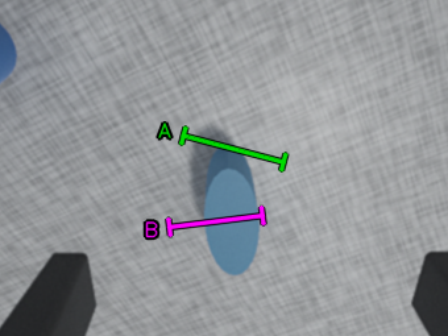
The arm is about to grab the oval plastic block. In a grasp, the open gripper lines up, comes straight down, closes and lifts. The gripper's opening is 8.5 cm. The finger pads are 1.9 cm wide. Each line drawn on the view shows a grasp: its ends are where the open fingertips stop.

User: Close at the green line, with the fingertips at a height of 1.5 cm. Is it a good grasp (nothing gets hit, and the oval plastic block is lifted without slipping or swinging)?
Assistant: No
